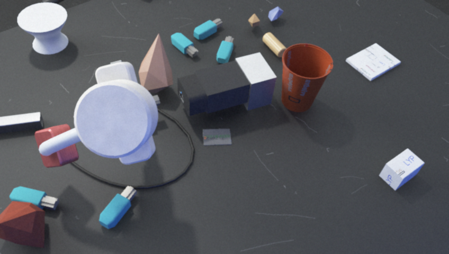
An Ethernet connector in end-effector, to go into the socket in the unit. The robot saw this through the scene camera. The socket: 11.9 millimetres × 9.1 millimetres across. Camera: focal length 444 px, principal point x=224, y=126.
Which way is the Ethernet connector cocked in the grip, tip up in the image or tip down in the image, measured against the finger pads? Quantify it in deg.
Can't tell exactly from this view: somewhere between 12° up and 58° down. I'd look again from closer, or from another side.
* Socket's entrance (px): x=181, y=97
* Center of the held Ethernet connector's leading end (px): x=158, y=100
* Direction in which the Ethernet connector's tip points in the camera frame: [0.92, -0.27, 0.29]
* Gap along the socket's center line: 29.4 mm
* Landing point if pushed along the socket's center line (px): x=180, y=94
